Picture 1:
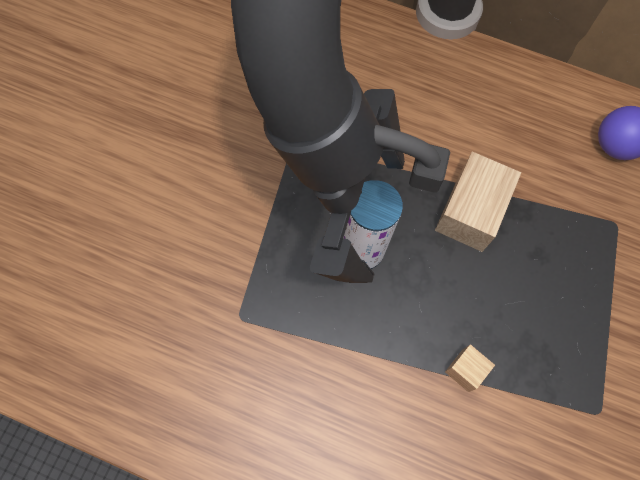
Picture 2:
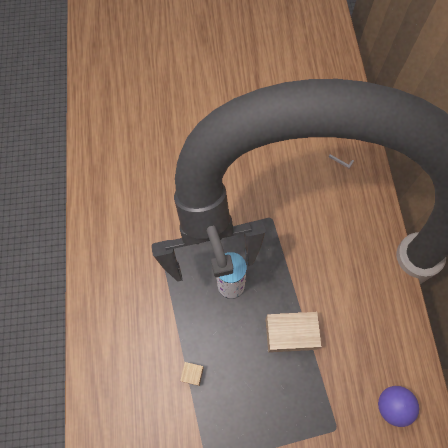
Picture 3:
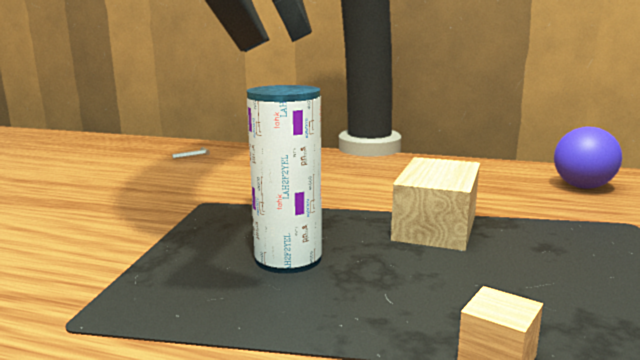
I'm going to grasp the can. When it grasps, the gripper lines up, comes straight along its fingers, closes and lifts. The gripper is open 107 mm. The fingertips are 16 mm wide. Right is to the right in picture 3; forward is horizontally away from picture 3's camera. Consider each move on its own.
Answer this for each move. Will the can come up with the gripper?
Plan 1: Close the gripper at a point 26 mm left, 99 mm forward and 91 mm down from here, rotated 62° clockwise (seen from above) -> No
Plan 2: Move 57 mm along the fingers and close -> No
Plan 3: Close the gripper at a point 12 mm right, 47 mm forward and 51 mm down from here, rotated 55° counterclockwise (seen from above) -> Yes
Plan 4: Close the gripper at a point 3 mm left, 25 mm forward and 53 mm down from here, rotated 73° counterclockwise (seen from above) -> Yes
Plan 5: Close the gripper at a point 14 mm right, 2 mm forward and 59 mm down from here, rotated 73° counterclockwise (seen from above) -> No
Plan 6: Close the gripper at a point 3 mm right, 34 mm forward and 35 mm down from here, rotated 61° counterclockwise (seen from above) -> Yes
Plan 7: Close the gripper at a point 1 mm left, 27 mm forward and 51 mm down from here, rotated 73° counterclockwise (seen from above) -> Yes
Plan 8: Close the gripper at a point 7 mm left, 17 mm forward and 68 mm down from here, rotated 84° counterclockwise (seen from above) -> Yes
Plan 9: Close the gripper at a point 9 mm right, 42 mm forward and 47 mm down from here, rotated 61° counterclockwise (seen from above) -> Yes
